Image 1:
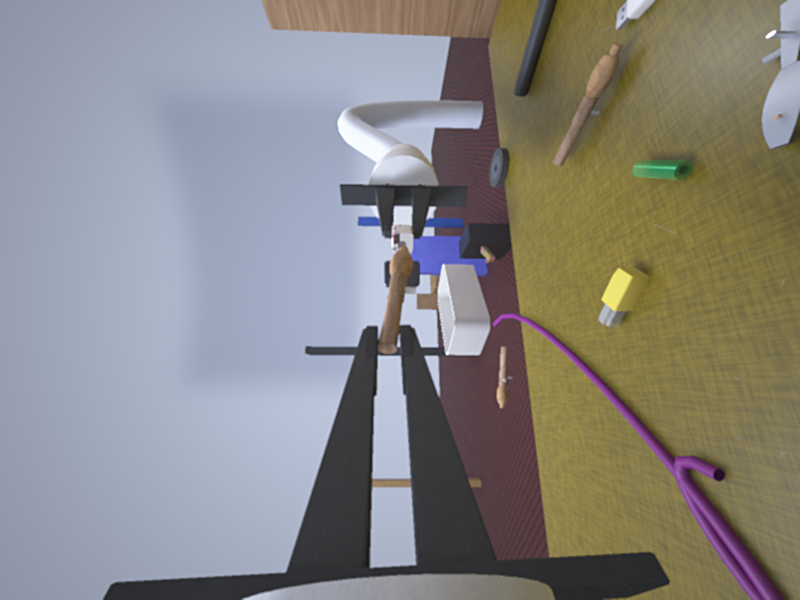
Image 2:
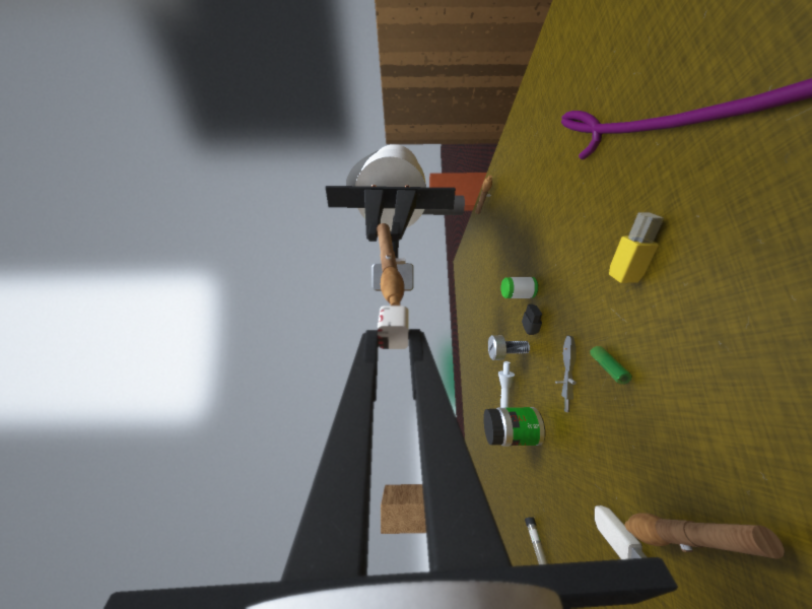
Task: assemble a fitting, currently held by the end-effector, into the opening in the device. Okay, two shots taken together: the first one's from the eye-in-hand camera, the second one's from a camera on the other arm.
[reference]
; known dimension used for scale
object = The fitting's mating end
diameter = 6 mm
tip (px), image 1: (404, 249)
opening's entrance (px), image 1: (402, 244)
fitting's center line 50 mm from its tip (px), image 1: (395, 299)
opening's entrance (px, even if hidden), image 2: (393, 315)
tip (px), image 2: (395, 305)
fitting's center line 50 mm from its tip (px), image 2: (387, 254)
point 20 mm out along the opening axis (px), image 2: (394, 294)
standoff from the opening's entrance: 13.8 mm
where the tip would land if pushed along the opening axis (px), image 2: (394, 320)
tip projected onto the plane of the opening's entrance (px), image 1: (403, 240)

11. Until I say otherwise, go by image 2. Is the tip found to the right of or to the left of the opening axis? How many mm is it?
right, 1.0 mm

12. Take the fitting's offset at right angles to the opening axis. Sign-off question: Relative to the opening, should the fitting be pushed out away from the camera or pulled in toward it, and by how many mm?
In toward the camera, 3.4 mm

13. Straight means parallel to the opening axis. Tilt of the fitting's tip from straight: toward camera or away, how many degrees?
Away, 8°

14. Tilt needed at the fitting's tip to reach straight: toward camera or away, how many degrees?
Toward, 8°

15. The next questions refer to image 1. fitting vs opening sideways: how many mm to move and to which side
1.2 mm, left
